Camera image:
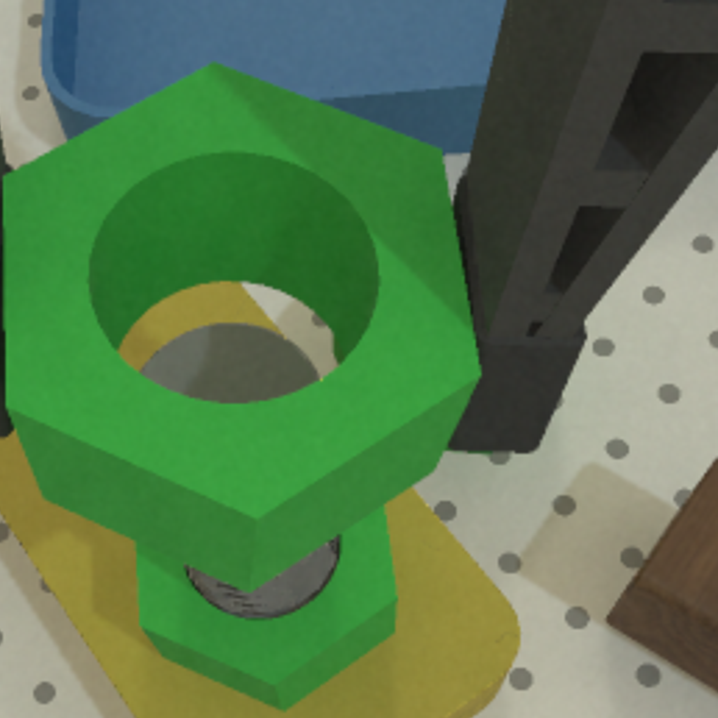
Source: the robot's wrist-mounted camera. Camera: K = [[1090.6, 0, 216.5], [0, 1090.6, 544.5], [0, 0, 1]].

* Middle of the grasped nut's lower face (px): (230, 385)
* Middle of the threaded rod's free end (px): (223, 408)
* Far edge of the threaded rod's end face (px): (202, 328)
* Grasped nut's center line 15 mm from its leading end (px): (232, 306)
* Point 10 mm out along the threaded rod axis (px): (211, 365)
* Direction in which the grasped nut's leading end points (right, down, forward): [0.00, 0.33, 0.94]
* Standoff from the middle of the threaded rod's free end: 12 mm
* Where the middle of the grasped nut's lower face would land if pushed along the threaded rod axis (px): (243, 435)
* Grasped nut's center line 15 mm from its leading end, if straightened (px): (210, 305)

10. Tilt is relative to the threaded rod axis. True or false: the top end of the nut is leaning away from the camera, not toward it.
False

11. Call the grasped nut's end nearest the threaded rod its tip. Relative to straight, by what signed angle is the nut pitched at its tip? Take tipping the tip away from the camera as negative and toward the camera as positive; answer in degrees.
-2°

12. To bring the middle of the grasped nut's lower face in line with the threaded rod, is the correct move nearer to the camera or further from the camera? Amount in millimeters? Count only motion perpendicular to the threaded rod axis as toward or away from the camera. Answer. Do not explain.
4 mm further

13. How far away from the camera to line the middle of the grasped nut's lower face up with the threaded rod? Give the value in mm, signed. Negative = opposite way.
4
